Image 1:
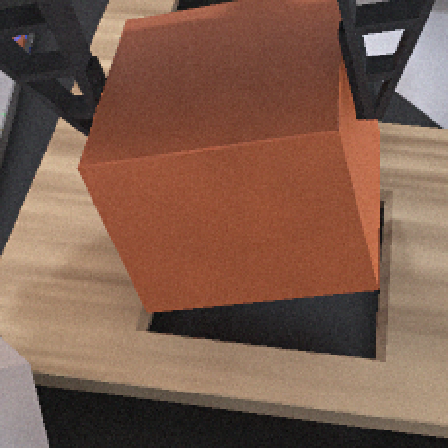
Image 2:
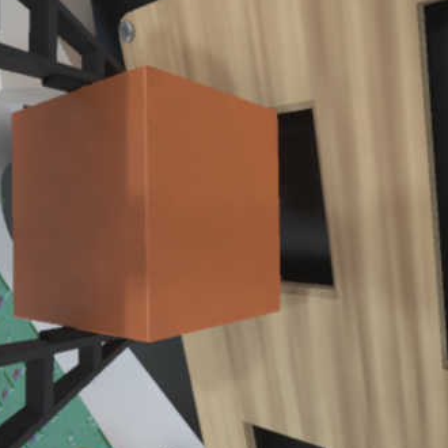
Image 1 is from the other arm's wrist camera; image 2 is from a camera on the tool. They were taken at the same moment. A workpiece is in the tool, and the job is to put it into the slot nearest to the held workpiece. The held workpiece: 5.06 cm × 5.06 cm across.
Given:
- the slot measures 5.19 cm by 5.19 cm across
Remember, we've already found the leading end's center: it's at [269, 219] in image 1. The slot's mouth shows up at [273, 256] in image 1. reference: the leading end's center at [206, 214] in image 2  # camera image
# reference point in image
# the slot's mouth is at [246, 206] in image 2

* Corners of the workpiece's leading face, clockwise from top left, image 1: [181, 161], [380, 134], [379, 291], [147, 313]
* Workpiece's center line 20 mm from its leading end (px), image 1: [247, 153]
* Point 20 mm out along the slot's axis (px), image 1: [277, 195]
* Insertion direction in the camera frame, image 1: [-0.02, 0.71, 0.70]
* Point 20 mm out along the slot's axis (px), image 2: [203, 223]
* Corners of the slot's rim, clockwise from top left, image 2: [171, 130], [308, 108], [331, 292], [200, 278]
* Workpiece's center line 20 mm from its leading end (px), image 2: [152, 212]
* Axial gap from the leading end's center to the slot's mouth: 15.0 mm
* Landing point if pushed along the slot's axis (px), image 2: [238, 202]
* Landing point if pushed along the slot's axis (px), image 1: [267, 264]

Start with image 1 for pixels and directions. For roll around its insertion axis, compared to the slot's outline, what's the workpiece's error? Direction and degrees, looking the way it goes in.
Counterclockwise 2.1°

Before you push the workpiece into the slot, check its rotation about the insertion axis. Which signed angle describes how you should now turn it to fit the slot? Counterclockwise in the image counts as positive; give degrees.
-2.1°

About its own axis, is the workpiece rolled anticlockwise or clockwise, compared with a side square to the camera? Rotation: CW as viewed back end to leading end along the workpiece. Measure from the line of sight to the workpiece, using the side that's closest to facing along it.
Clockwise

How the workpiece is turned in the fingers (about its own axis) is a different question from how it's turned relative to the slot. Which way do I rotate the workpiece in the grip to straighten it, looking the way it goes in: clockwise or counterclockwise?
clockwise

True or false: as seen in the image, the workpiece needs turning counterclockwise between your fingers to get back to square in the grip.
False

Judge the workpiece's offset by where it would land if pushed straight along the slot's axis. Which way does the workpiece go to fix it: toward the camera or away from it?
Away from the camera, 2.8 mm.

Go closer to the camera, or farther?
Farther.

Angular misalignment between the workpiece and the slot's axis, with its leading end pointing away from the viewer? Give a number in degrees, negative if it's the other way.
-0.9

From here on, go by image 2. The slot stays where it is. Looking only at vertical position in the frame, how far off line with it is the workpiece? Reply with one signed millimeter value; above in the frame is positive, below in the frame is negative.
+1.9 mm

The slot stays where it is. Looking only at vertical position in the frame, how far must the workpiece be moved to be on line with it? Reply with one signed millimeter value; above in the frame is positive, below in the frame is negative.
-1.9 mm
